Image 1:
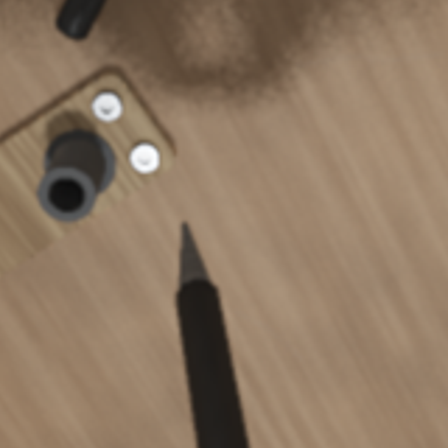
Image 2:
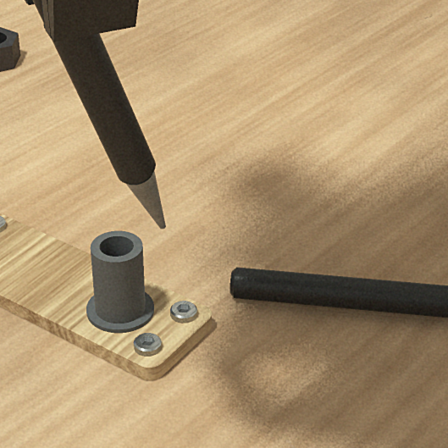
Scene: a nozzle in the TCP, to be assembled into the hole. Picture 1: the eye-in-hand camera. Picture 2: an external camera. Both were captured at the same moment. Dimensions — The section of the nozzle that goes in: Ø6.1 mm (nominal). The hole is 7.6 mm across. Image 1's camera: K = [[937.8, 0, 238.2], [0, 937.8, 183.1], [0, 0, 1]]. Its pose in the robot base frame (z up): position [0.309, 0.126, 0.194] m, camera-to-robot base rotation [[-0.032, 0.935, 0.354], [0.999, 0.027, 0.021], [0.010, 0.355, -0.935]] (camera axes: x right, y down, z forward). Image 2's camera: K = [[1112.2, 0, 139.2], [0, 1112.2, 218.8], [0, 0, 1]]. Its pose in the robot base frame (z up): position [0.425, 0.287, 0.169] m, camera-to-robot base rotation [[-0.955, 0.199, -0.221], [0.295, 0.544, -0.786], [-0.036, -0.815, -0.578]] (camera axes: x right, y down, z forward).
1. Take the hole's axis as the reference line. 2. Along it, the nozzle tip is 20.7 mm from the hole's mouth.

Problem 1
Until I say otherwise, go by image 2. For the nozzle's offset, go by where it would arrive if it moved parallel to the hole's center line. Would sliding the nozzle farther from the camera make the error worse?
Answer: No
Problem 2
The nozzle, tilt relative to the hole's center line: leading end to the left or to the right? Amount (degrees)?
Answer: 15° right
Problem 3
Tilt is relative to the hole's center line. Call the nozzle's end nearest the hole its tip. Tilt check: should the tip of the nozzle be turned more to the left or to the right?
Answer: left
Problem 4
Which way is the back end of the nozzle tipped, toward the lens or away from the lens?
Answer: Toward the lens
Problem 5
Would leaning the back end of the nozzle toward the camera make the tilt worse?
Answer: Yes
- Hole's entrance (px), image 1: [66, 195]
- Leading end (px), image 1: [184, 224]
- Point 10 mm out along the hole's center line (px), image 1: [57, 214]
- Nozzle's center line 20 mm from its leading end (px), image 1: [199, 308]
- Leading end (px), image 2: [162, 226]
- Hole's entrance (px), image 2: [116, 246]
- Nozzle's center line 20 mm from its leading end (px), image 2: [132, 159]
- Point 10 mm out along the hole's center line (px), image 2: [114, 208]
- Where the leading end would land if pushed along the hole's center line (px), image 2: [165, 309]
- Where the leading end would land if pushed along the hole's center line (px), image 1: [189, 182]
